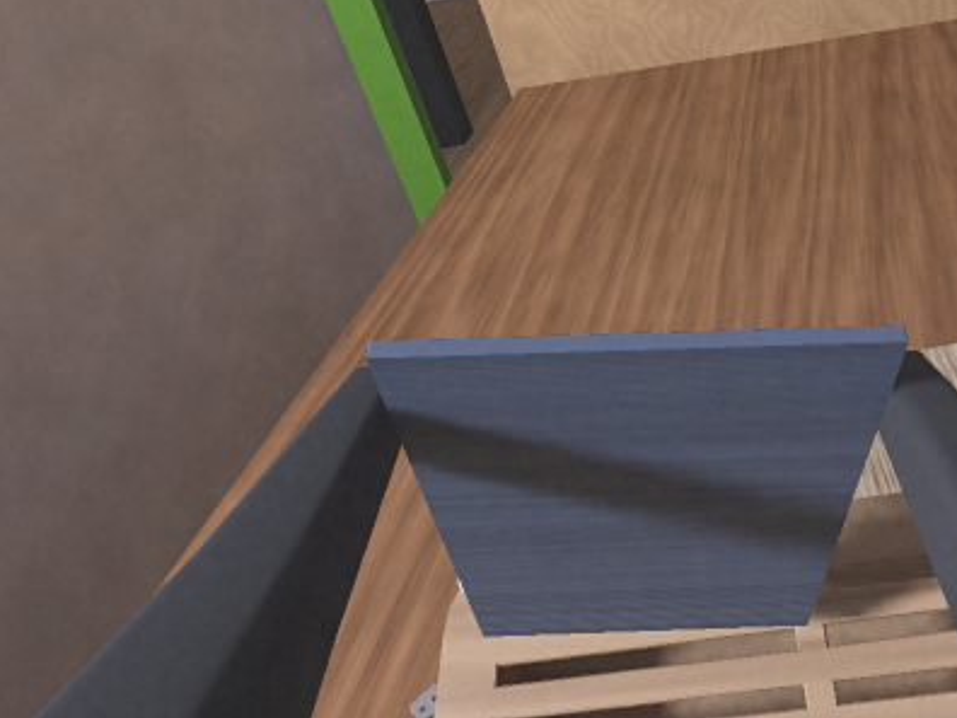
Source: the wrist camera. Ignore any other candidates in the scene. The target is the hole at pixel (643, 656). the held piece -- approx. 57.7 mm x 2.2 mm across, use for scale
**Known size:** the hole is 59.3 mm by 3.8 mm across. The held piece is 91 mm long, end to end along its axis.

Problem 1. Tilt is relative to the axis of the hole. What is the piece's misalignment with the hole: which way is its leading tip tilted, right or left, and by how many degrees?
Left, 13 degrees
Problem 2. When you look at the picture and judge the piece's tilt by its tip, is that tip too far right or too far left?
The tip is too far left.
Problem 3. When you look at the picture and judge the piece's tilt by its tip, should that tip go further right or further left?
The tip should go further right.
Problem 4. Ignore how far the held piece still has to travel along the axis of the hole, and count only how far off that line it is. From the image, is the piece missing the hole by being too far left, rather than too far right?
No
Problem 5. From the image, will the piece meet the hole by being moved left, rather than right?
Yes
